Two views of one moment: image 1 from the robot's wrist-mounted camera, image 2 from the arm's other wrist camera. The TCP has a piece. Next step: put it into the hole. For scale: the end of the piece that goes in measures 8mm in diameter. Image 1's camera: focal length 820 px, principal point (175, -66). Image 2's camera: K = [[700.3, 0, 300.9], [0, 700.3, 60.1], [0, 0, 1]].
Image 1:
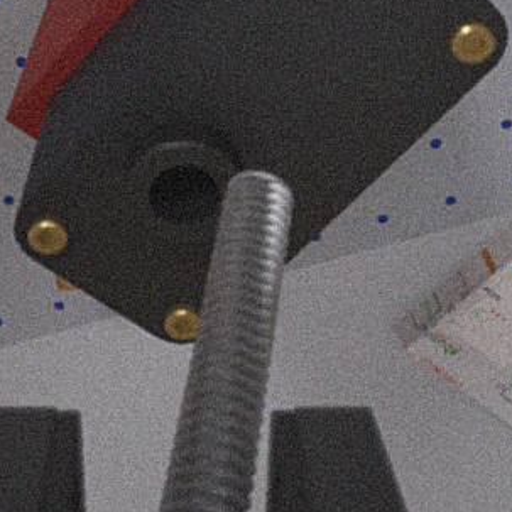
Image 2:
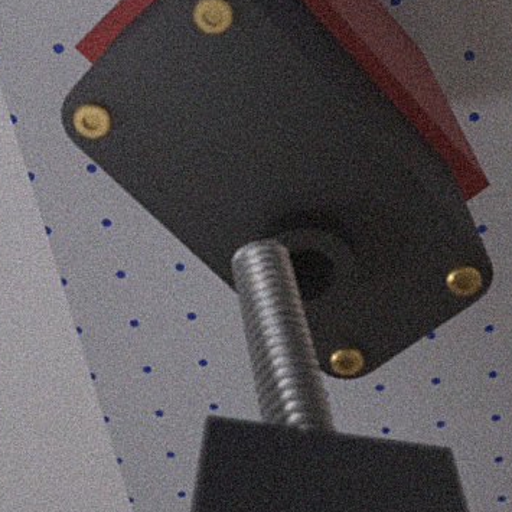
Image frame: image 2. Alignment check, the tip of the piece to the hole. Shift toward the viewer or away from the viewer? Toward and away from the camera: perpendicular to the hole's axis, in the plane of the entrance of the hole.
away
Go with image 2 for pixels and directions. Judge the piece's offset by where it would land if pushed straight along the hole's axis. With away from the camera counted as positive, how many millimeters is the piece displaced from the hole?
-9.8 mm
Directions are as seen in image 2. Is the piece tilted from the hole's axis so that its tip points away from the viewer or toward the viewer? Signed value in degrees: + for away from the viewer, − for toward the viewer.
-15
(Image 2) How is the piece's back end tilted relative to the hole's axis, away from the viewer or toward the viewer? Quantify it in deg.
away, 15°
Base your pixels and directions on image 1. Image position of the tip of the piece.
(260, 191)
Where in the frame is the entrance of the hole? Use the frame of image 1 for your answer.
(184, 195)
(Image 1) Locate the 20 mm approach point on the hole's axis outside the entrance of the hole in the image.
(186, 310)
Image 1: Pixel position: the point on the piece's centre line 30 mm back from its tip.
(212, 465)
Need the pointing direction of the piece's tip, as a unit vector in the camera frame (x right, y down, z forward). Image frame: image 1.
[0.22, -0.56, 0.79]
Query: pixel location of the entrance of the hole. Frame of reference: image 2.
(306, 275)
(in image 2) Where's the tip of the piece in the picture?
(259, 258)
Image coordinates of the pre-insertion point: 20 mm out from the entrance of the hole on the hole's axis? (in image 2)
(306, 372)
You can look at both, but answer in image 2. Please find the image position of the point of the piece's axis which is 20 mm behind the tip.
(291, 396)
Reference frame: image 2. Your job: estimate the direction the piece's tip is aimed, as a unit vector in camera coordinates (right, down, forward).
[-0.23, -0.56, 0.80]
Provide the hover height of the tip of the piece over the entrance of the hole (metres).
0.0100 m
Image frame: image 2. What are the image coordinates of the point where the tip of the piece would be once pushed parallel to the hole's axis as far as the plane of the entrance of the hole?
(263, 218)
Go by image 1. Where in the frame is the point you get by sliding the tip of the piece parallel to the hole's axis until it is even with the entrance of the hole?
(252, 143)
